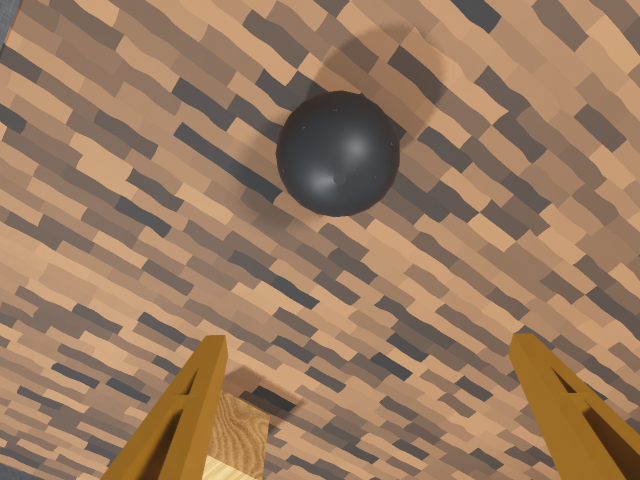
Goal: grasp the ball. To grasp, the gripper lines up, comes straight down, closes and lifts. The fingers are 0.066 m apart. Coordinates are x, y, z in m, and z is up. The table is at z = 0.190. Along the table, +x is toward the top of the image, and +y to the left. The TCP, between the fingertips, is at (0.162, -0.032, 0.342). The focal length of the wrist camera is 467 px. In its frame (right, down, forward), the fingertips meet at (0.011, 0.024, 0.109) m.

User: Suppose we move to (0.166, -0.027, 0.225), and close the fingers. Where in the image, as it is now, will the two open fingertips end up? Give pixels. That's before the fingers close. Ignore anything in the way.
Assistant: (261, 158) and (409, 156)

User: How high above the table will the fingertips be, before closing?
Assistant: 0.035 m

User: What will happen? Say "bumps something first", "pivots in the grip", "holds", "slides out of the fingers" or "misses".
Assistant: holds

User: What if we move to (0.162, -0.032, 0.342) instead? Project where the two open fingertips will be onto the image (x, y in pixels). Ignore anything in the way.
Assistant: (227, 347) and (510, 345)
